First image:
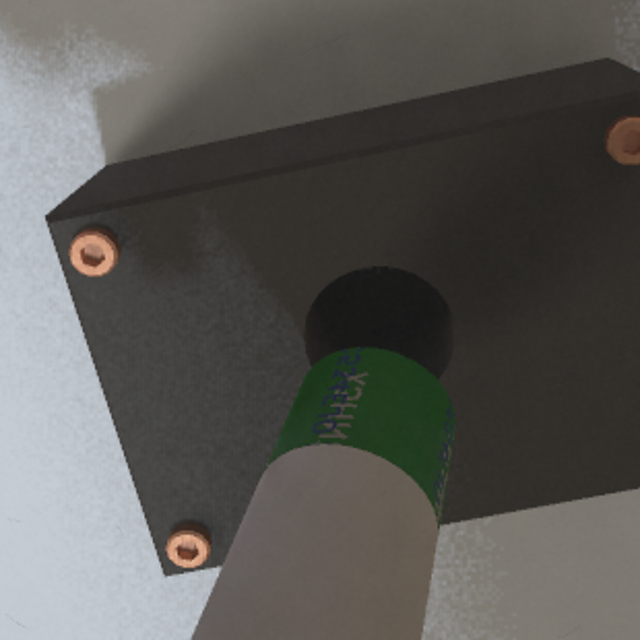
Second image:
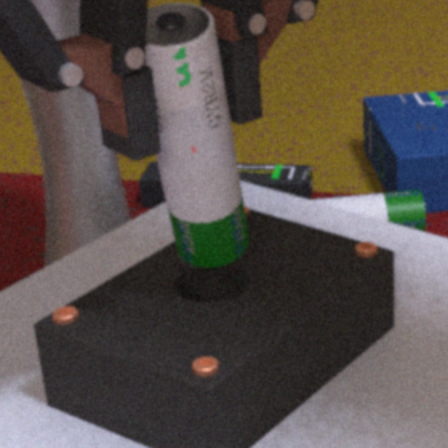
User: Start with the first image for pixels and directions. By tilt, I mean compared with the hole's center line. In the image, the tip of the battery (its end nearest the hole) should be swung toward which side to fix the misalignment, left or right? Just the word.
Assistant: left
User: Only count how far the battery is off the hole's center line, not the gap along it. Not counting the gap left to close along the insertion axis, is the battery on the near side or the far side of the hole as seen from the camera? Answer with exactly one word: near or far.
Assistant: far
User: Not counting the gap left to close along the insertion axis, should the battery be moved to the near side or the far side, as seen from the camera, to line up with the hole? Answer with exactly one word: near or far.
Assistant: near
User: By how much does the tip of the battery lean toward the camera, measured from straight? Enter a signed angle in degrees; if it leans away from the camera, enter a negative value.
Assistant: 9°
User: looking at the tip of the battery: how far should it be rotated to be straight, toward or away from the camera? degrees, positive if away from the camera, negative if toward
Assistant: +9°
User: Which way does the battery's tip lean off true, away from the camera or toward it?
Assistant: Toward
